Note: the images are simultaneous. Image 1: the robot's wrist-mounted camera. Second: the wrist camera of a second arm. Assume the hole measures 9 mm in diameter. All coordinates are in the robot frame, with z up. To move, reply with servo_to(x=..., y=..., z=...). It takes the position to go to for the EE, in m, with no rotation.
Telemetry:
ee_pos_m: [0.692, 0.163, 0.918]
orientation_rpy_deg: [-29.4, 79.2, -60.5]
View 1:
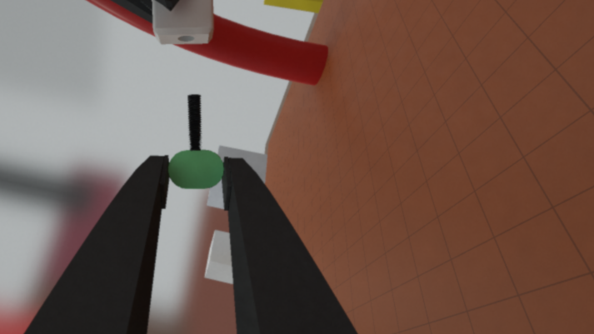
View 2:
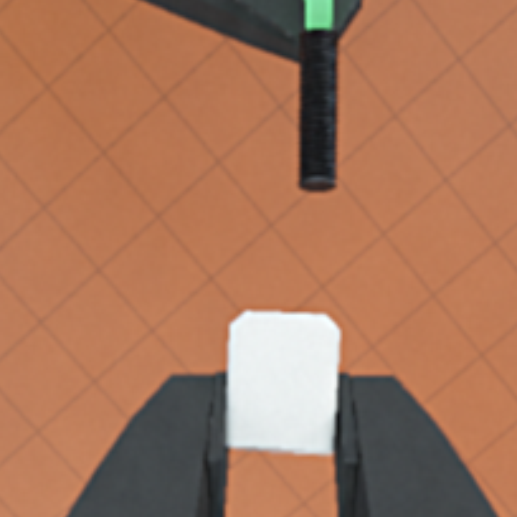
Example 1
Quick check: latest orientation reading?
[-29.4, 79.2, -60.5]
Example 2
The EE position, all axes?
[0.692, 0.163, 0.918]
